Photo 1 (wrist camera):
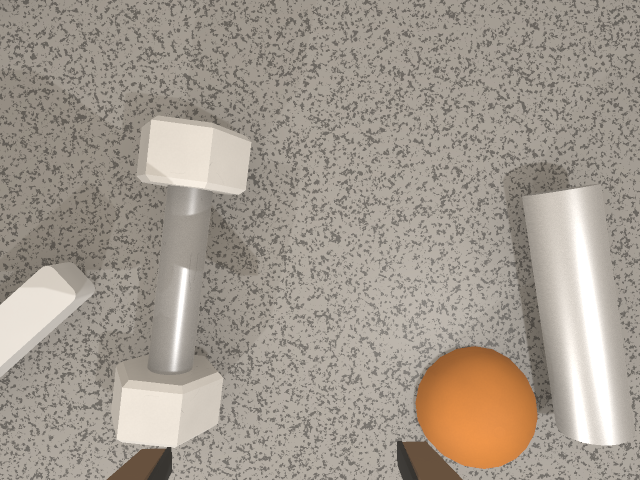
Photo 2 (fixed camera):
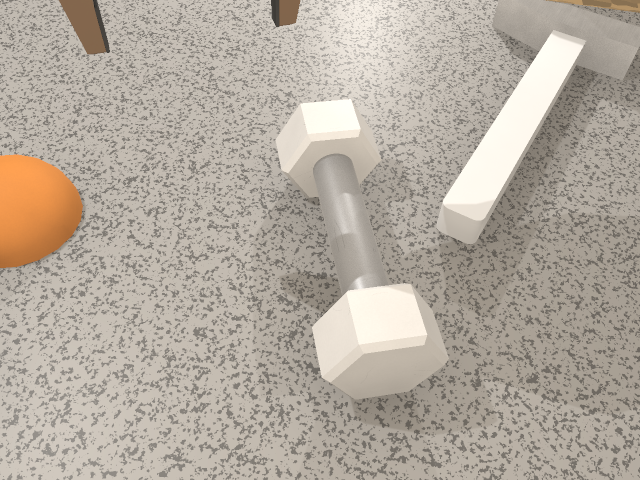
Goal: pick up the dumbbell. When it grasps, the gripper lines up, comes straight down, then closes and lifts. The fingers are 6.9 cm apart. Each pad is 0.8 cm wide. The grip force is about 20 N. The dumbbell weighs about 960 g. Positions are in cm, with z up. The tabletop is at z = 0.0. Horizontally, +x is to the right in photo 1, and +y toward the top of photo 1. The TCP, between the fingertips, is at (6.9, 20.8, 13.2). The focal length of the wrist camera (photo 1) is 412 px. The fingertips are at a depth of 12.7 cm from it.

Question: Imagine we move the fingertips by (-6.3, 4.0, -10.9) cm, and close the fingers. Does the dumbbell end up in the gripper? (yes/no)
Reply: yes
